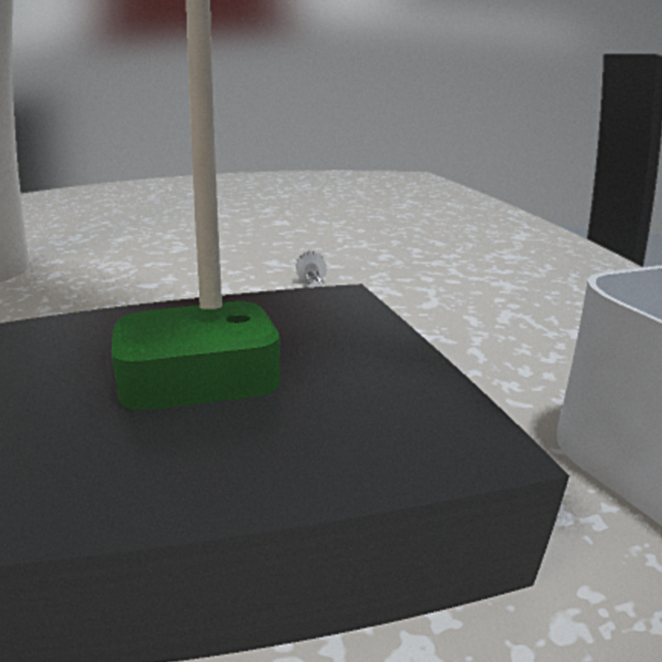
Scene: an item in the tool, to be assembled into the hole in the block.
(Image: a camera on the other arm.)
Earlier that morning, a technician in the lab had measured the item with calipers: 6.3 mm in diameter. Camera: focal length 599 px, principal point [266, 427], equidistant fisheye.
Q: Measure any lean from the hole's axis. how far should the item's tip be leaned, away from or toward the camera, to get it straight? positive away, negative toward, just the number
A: +8°
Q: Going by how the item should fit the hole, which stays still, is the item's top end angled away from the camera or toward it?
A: The top end is angled 8 degrees away from the camera.
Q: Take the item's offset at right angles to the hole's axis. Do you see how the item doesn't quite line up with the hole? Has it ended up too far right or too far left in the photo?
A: It's ended up too far left.
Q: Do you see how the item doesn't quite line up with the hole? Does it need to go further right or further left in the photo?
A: It needs to go further right.
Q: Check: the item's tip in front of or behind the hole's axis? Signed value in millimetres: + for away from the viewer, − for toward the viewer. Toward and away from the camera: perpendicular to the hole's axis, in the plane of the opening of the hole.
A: 1
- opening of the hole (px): [238, 318]
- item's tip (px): [211, 306]
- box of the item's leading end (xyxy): [199, 304, 222, 309]
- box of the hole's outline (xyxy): [226, 314, 249, 322]
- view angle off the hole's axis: 70°
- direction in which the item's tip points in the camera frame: [0.03, 0.92, 0.40]
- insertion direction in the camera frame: [0.02, 0.86, 0.52]
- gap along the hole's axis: 4 mm
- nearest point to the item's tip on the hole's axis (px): [237, 306]
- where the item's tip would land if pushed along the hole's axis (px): [211, 318]
